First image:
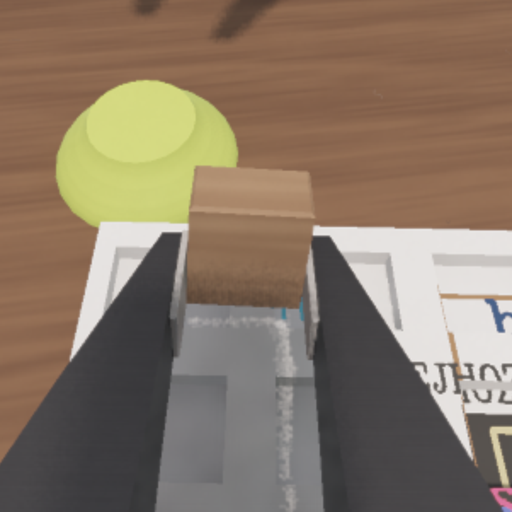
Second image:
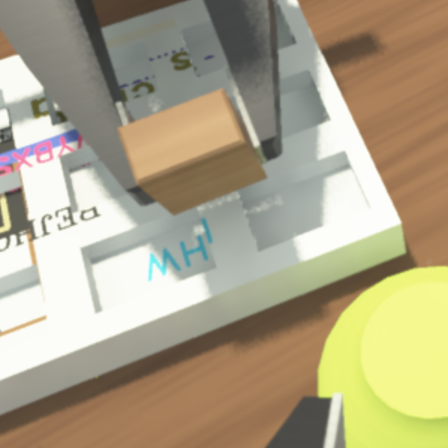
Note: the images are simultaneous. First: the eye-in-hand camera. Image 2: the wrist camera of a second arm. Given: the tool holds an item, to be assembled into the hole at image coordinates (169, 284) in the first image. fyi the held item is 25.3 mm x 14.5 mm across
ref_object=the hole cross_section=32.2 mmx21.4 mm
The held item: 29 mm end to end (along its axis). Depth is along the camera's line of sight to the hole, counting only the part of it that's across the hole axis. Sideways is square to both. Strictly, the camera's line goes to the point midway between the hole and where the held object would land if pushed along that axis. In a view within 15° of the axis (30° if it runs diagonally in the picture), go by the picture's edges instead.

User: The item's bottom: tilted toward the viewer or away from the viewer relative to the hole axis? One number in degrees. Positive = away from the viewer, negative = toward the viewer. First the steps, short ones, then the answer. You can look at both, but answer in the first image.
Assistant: If it were straight, the item would be seen about 25° from end-on
It's seen about 41° from end-on
Its tail end leans 41 - 25 = 16° away from the viewer, so its bottom points toward the viewer
=> -16
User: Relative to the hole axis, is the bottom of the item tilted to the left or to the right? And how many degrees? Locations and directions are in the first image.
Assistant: 6 degrees left
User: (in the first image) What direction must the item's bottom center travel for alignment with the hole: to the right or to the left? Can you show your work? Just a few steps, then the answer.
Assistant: Bottom at [243, 282], hole at [169, 284]
Gap along the axis ≈ 16.3 mm
Pushed straight in, it lands at [242, 311]
Its miss has a component of 70.0 px to the right
Scale that way ≈ 3.88 px/mm
Offset = 70.0 / 3.88 = 18.0 mm
=> left
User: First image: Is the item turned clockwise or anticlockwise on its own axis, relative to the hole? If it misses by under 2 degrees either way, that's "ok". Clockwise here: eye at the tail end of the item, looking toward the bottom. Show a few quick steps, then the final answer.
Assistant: Across its bottom, its midline runs from [192, 280] to [293, 285]
Matched to the hole, that would run from [192, 280] to [293, 285]
So it's rolled about 0°
=> ok
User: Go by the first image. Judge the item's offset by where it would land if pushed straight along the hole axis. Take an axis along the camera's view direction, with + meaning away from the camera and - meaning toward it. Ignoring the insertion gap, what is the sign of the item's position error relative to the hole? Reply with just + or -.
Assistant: -
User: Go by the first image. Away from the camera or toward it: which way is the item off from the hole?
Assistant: toward
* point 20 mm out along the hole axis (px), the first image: [162, 247]
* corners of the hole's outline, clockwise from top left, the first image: [115, 246], [232, 249], [229, 327], [100, 324]
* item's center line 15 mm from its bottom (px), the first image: [247, 236]
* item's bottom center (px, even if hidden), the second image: [212, 172]
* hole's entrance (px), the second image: [303, 198]
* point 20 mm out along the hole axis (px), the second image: [288, 158]
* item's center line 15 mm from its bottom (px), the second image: [196, 154]
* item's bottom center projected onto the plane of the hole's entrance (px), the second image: [229, 205]
